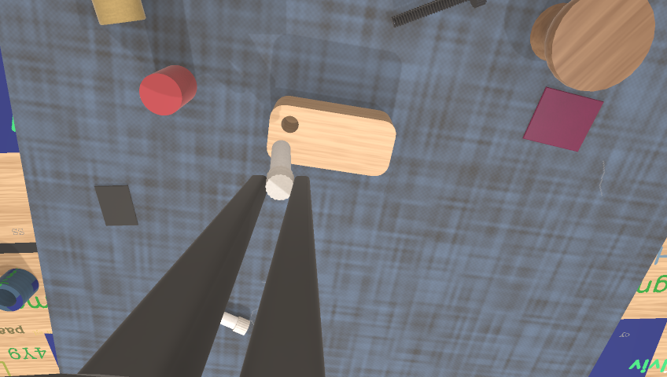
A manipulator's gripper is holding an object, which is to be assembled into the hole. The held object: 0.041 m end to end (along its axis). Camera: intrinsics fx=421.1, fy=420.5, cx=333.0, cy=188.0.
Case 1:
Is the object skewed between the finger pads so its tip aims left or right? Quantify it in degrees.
Left, 6°

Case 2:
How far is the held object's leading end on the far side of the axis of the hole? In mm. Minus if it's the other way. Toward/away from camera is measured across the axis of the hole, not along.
2

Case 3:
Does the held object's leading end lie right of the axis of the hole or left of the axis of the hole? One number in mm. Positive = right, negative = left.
0

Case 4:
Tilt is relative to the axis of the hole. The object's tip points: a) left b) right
a

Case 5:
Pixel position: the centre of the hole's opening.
[289, 124]

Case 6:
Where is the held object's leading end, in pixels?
[281, 148]

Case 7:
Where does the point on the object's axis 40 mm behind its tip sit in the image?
[280, 186]

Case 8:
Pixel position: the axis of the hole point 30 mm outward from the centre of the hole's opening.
[283, 143]

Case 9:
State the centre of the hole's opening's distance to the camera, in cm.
21.8 cm

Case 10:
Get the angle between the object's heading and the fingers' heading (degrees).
7°

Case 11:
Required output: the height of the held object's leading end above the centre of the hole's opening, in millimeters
31 mm

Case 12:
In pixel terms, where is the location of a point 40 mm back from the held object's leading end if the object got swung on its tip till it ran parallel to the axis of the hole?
[269, 186]

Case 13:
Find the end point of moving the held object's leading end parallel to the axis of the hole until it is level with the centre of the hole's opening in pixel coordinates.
[287, 127]
